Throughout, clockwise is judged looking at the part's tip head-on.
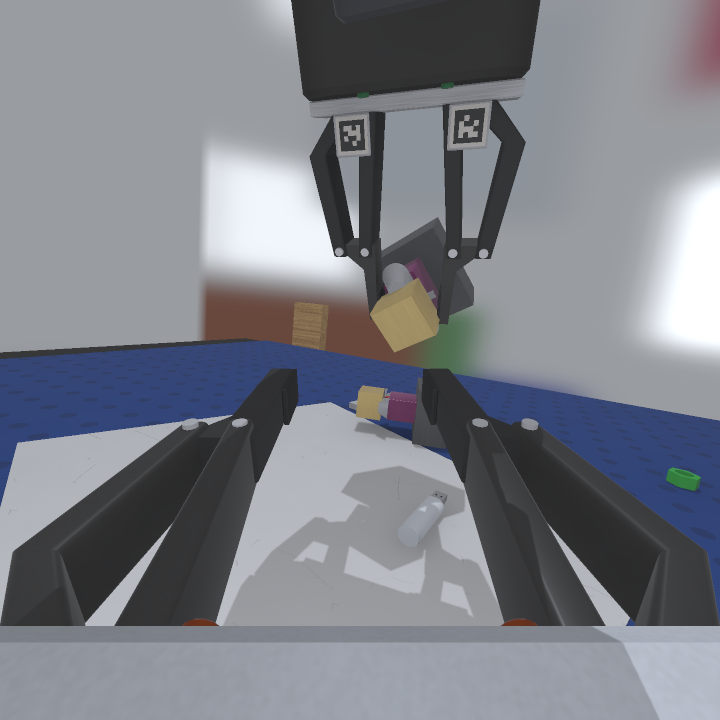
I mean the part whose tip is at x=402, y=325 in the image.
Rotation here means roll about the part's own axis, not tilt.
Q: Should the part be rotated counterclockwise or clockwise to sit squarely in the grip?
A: clockwise
